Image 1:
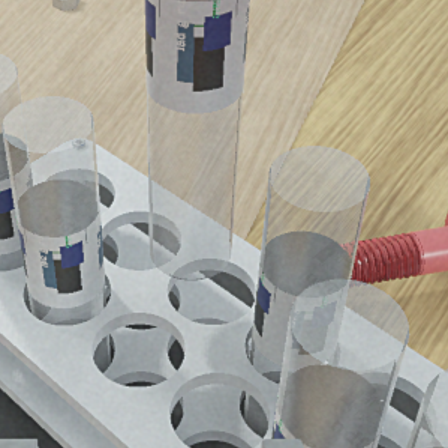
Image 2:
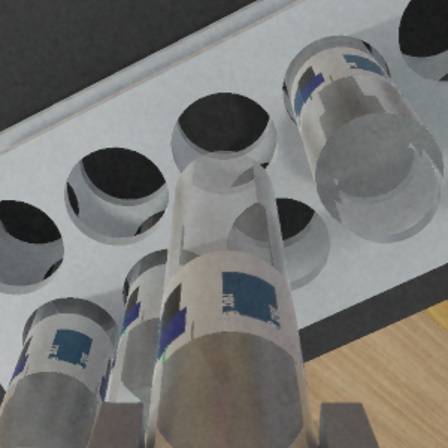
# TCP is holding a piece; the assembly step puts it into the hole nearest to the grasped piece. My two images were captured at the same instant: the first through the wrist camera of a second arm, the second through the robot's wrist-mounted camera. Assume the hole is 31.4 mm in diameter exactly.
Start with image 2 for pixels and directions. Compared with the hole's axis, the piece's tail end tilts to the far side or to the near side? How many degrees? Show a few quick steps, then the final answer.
If it were straight, the piece would be seen about 20° from end-on
It's seen about 20° from end-on
Its tail end leans 20 - 20 = 0°
Final answer: 0°
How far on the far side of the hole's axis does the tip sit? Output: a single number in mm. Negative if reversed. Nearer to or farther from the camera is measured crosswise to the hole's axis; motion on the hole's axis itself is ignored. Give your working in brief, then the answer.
Image 2: tip at x=224, y=197, hole at x=224, y=144
Image 1: tip at x=190, y=252, hole at x=211, y=290
Let g be the gap along the axis, d the offset away from image 2's camera, and s the offset to the right in image 2
s ≈ -0.5 mm
In image 2 it looks 14.4 mm out along the axis: 0.3 g + 0.96 d = 14.4
In image 1 it looks 12.4 mm out along the axis: 0.67 g - 0.31 d - 0.68 s = 12.4
Solving: g = 21.8 mm, d = 8.2 mm
Final answer: 8.2
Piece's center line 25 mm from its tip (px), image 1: x=191, y=197
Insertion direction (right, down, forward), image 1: [0.03, 0.72, 0.70]
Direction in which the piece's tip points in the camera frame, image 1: [0.03, 0.72, 0.70]
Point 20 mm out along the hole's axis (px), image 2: x=225, y=166
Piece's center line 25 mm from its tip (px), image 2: x=225, y=232
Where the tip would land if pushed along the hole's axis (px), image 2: x=223, y=171
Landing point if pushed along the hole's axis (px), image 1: x=189, y=295
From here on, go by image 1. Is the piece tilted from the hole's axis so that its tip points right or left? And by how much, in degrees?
0°
